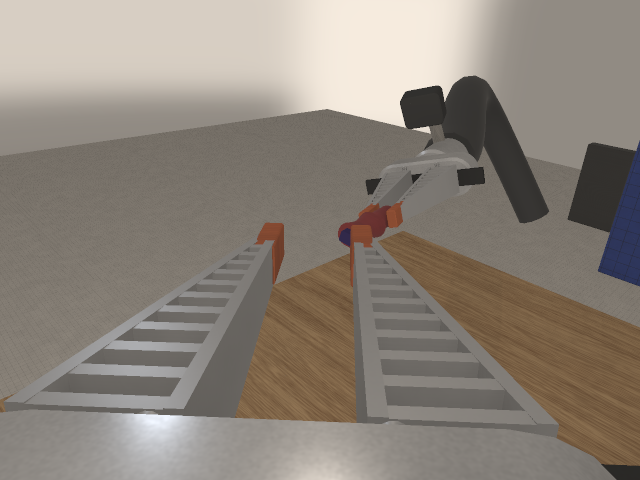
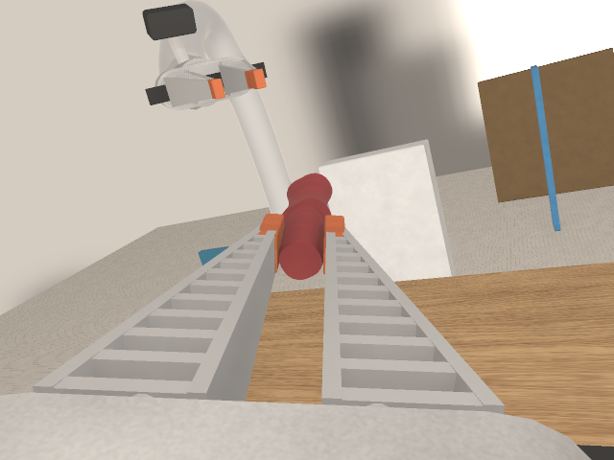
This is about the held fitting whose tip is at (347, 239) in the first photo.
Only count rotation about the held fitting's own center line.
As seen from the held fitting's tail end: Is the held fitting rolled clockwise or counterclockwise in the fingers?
counterclockwise

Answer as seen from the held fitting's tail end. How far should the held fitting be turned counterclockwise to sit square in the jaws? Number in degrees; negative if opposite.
-30

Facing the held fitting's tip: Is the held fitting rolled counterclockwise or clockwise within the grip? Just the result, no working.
clockwise

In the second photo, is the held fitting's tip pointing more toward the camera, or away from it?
away
